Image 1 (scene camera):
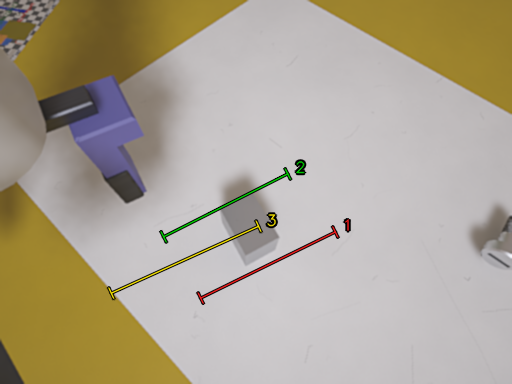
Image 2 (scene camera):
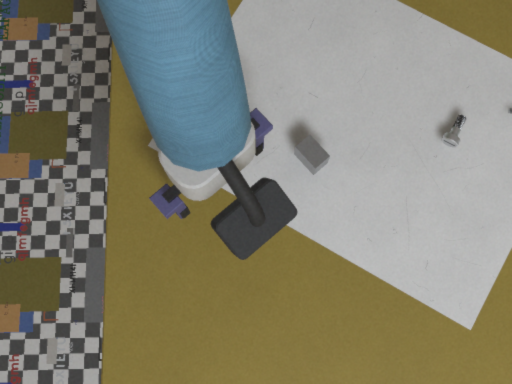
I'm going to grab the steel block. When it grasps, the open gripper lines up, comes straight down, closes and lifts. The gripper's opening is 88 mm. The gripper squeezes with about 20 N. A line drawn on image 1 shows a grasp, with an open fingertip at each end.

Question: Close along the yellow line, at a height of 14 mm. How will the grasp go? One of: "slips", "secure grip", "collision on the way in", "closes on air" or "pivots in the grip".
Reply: collision on the way in
